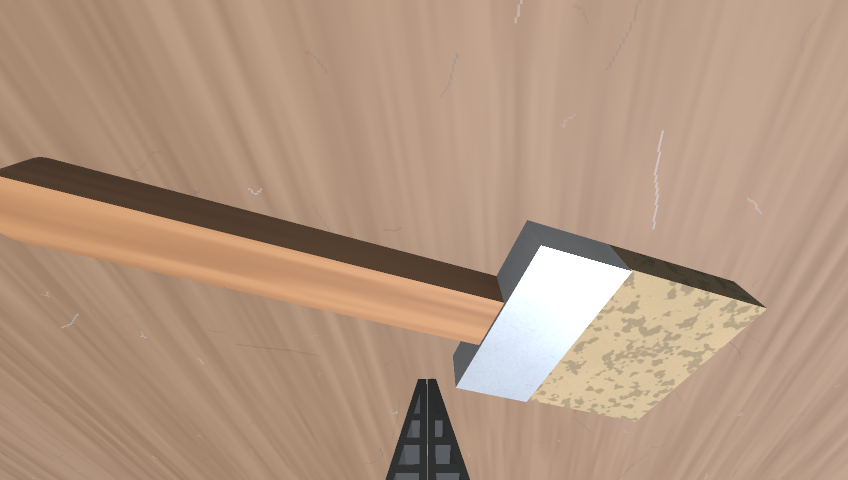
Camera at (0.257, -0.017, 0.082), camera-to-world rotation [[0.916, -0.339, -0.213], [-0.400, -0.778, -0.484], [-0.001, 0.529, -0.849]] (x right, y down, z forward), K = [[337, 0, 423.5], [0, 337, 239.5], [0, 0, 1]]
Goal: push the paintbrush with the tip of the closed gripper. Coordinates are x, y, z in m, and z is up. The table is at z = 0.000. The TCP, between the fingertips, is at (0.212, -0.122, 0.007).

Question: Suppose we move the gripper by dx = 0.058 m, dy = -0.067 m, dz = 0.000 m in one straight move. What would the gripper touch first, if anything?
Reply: Nothing

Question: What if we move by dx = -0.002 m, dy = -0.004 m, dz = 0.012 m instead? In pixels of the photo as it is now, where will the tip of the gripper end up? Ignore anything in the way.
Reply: (427, 432)

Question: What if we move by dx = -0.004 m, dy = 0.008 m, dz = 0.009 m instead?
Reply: (407, 406)

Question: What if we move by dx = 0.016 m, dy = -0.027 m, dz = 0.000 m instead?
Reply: (490, 422)

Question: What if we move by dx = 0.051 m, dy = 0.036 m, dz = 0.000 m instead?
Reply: (542, 280)
